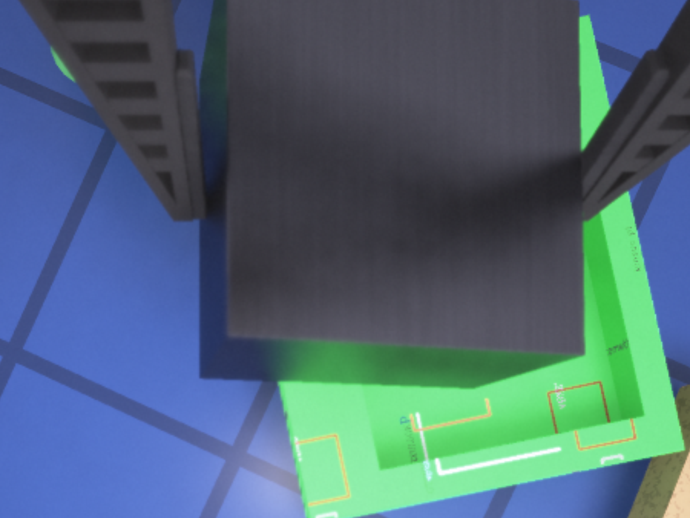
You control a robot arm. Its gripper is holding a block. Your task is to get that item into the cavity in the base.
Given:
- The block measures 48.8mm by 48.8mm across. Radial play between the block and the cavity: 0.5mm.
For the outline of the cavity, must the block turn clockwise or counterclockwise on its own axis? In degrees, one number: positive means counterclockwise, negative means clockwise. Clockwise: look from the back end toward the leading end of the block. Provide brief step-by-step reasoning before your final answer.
Across its leading end, its midline runs from (199, 228) to (470, 254)
Matched to the cavity, that would run from (202, 258) to (468, 226)
So it's rolled about 12° clockwise
So: 12

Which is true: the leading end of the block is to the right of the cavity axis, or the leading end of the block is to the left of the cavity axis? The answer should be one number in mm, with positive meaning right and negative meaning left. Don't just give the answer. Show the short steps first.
Leading end at (342, 241), cavity at (483, 314)
Gap along the axis ≈ 12.2 mm
Pushed straight in, it lands at (335, 268)
Its miss has a component of 147.2 px left
Scale that way ≈ 5.34 px/mm
Offset = 147.2 / 5.34 = 27.6 mm
So: -27.6

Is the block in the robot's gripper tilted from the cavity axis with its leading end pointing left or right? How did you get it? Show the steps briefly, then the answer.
Leading end at (342, 241)
20 mm back along its center line: (395, 180)
If it were straight, that would be at (356, 181)
The difference has a component of 39.4 px right
At about 7.41 px/mm, that's 39.4 / 7.41 = 5.3 mm
Its back end leans asin(5.3 / 20) = 15° that way, so its leading end points left
So: left

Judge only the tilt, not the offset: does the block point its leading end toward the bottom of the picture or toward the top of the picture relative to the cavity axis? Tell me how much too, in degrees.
down, 1 deg

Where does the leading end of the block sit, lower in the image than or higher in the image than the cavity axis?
higher

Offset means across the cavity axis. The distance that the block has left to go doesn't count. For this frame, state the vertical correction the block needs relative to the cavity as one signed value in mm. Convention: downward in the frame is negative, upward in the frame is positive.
-9.4 mm

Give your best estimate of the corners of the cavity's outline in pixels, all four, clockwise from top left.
(326, 216), (588, 156), (645, 416), (379, 470)
